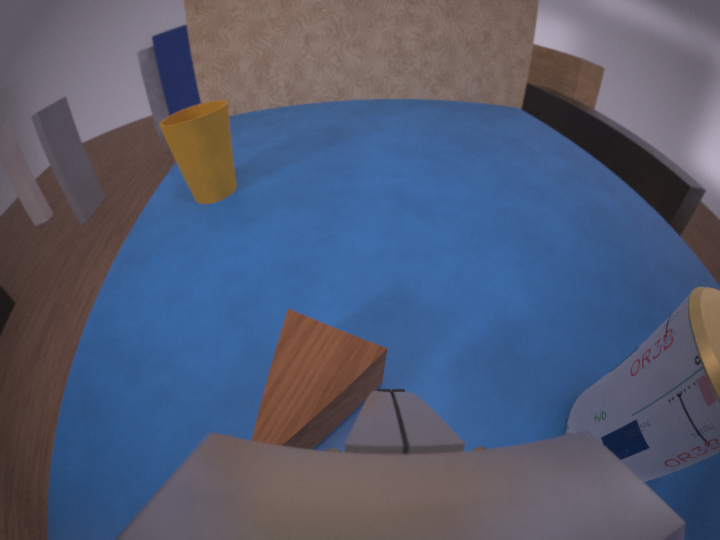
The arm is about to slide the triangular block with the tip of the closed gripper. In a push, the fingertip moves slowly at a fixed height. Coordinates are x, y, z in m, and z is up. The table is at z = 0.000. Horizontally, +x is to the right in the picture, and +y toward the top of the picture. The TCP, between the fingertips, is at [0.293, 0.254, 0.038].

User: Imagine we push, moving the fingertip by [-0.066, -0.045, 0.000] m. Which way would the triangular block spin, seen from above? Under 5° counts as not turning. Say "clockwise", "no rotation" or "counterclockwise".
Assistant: no rotation
